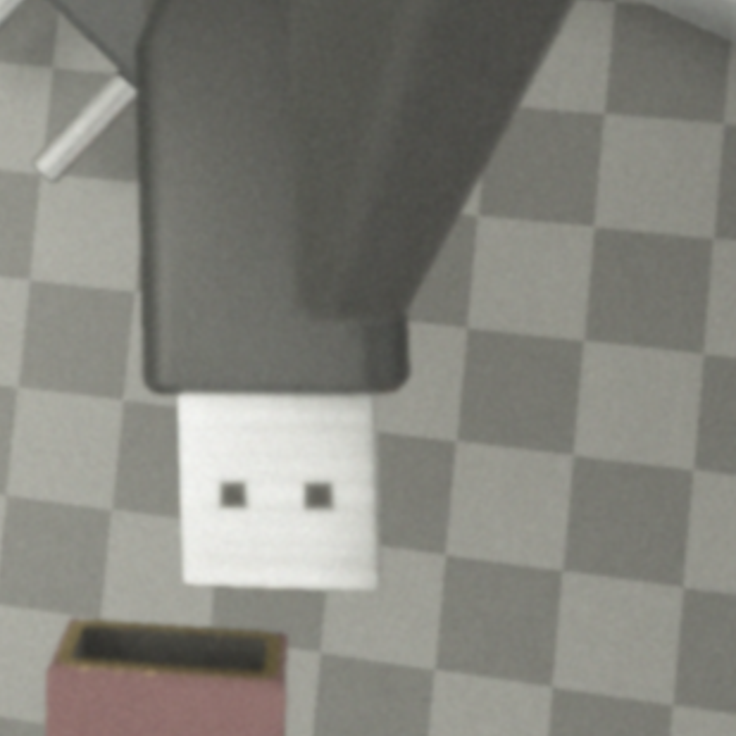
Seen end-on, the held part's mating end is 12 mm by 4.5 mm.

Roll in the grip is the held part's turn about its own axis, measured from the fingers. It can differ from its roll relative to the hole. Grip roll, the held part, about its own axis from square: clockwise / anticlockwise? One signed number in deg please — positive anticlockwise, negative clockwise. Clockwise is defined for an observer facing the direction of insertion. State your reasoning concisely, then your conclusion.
Across its tip, its midline runs from (190, 578) to (380, 584)
Square in the fingers, that would run from (192, 590) to (370, 572)
So it's rolled about 30° clockwise
So: -30

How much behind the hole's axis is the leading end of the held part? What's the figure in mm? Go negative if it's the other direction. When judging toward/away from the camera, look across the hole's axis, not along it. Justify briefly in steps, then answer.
Tip at (283, 581), hole at (170, 648)
Gap along the axis ≈ 5.3 mm
Pushed straight in, it lands at (281, 661)
Its miss has a component of 8.7 px toward the viewer
Scale that way ≈ 7.49 px/mm
Offset = 8.7 / 7.49 = 1.2 mm
So: -1.2

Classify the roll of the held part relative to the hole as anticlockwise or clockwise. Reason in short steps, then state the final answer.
Across its tip, its midline runs from (190, 578) to (380, 584)
Matched to the hole, that would run from (188, 580) to (380, 581)
So it's rolled about 6° clockwise
So: Clockwise

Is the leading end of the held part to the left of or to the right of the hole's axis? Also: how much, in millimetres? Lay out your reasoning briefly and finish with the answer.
Tip at (283, 581), hole at (170, 648)
Gap along the axis ≈ 5.3 mm
Pushed straight in, it lands at (281, 661)
Its miss has a component of 111.1 px to the right
Scale that way ≈ 15.67 px/mm
Offset = 111.1 / 15.67 = 7.1 mm
So: Right, 7.1 mm

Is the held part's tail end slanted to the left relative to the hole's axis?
Yes

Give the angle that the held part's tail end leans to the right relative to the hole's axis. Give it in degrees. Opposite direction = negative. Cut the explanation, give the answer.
-3

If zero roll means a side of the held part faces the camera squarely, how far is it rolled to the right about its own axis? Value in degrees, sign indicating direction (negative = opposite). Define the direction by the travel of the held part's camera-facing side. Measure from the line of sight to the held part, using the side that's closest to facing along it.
-9

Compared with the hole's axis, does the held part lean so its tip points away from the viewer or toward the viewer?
Toward

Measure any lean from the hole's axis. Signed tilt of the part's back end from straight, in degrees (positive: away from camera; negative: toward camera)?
+11°
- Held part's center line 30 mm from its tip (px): (269, 106)
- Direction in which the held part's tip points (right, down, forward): [0.02, 1.00, -0.06]
